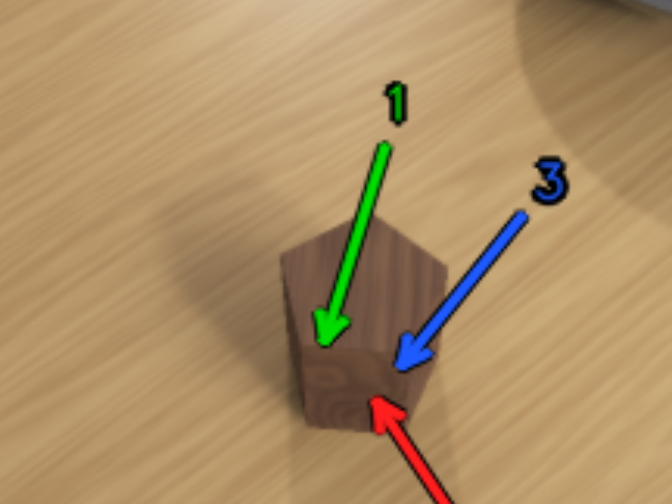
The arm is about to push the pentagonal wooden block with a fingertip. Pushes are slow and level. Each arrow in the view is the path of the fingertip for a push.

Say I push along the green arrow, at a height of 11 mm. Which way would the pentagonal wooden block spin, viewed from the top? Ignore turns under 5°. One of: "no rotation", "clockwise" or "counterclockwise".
counterclockwise

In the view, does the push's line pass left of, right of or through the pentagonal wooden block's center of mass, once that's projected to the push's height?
Left of it

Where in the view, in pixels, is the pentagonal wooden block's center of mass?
(361, 330)

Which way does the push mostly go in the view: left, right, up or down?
down

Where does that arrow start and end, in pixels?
From (384, 147) to (324, 340)
